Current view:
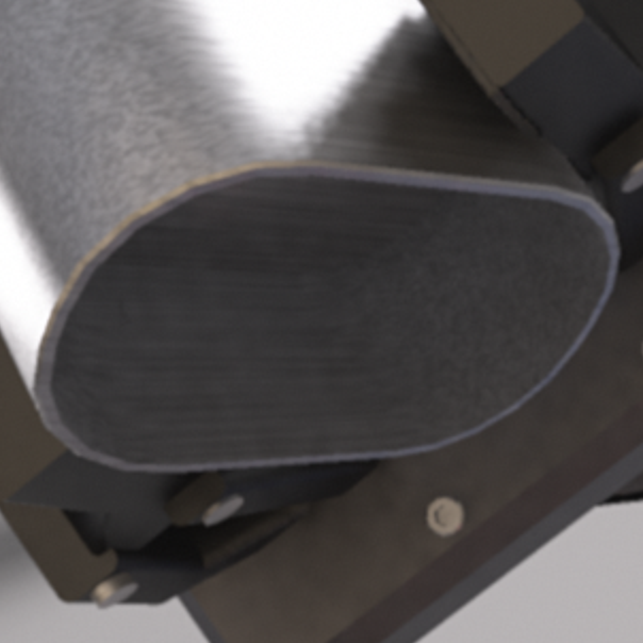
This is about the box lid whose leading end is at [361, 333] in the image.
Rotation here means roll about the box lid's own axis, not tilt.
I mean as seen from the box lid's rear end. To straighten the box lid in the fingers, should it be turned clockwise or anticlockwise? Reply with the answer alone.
Anticlockwise

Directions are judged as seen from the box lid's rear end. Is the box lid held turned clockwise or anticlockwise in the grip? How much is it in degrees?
30 degrees clockwise
